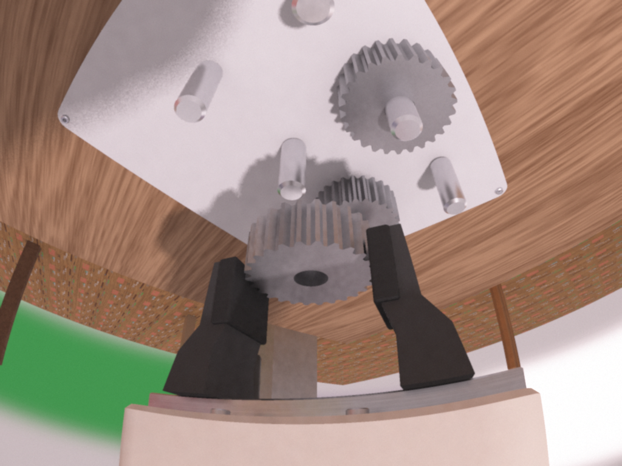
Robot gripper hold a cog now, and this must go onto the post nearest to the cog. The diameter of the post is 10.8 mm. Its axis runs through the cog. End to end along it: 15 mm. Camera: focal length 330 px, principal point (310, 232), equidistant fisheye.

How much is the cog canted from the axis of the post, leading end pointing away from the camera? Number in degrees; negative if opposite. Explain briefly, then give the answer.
If it were straight, the cog would be seen about 55° from end-on
It's seen about 55° from end-on
Its tail end leans 55 - 55 = 0°
So: 0

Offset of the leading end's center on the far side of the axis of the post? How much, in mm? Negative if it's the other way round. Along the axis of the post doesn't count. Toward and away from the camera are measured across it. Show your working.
Leading end at (310, 240), post at (291, 192)
Gap along the axis ≈ 20.6 mm
Pushed straight on, it lands at (311, 195)
Its miss has a component of 2.4 px away from the camera
Scale that way ≈ 1.77 px/mm
Offset = 2.4 / 1.77 = 1.4 mm
So: +1.4

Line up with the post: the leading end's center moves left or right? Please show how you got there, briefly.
Leading end at (310, 240), post at (291, 192)
Gap along the axis ≈ 20.6 mm
Pushed straight on, it lands at (311, 195)
Its miss has a component of 19.7 px right
Scale that way ≈ 2.63 px/mm
Offset = 19.7 / 2.63 = 7.5 mm
So: left
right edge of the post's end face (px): (302, 193)
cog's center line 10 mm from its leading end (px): (310, 265)
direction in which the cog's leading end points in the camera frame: [0.00, -0.81, 0.59]
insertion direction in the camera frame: [0.00, -0.81, 0.58]
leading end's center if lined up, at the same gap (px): (289, 237)
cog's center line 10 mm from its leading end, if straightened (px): (310, 265)
